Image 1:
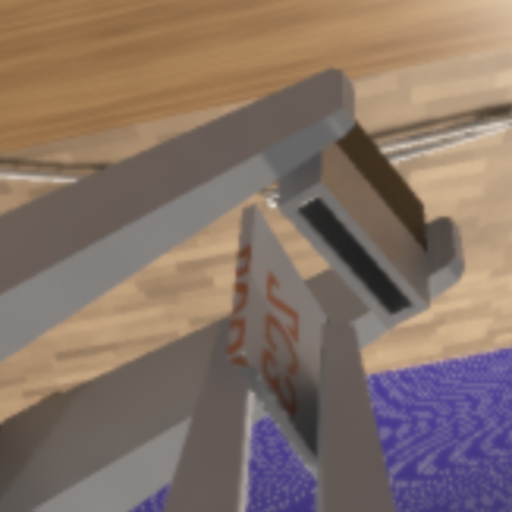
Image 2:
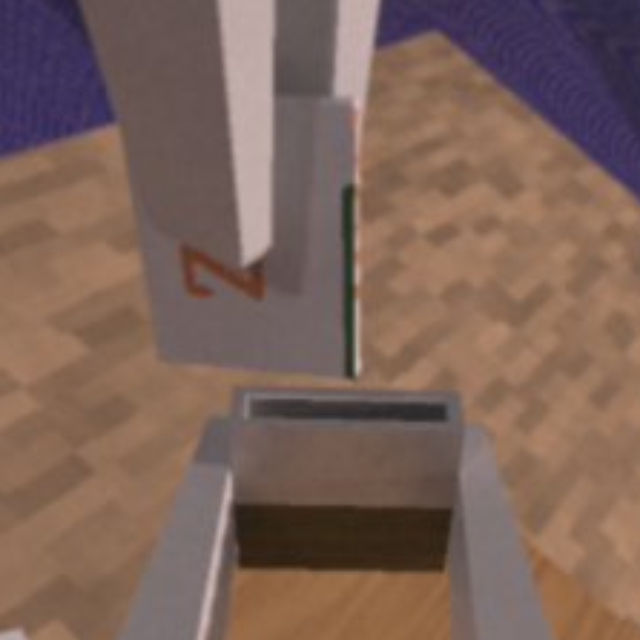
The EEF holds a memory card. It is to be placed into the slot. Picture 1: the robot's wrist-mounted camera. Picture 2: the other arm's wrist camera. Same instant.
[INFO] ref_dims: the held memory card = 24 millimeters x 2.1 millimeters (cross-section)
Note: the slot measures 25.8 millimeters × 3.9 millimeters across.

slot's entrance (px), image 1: (356, 260)
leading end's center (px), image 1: (288, 268)
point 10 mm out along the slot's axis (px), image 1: (356, 303)
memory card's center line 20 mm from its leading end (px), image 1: (284, 358)
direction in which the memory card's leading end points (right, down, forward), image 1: [0.01, -0.69, 0.72]
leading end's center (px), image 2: (258, 366)
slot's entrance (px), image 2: (347, 407)
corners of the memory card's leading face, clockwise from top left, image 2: (163, 352), (359, 370), (356, 380), (158, 362)
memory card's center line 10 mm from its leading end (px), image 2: (252, 292)
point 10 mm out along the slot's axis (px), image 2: (349, 344)
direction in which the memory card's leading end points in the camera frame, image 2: [0.00, 0.73, 0.69]
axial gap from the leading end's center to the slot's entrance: 9.7 mm
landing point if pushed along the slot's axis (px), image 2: (260, 428)
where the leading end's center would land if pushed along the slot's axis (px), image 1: (291, 226)

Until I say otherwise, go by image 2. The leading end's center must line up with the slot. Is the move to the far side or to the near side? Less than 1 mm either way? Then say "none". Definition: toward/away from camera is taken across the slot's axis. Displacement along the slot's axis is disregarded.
far side

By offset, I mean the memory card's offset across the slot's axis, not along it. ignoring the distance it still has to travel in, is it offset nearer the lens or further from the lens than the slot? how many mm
nearer the lens, 4.1 mm

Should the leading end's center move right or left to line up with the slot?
right

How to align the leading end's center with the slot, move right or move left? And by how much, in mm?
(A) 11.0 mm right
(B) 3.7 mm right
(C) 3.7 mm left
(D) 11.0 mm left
A

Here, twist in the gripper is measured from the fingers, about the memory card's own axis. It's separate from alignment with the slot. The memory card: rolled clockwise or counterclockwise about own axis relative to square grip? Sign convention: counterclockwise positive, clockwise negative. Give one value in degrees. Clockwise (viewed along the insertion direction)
29.2

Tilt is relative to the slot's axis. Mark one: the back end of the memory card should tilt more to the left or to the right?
right

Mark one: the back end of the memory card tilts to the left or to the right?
left

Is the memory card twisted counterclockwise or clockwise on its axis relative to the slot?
clockwise

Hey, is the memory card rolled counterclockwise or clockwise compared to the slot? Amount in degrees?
9.7° clockwise

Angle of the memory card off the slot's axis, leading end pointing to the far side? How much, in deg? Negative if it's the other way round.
-3.2

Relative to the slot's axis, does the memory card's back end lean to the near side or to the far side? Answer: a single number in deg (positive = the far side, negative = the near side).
3.2

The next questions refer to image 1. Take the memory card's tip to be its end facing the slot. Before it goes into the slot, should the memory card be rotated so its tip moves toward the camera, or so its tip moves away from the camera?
It should be rotated so its tip moves toward the camera.
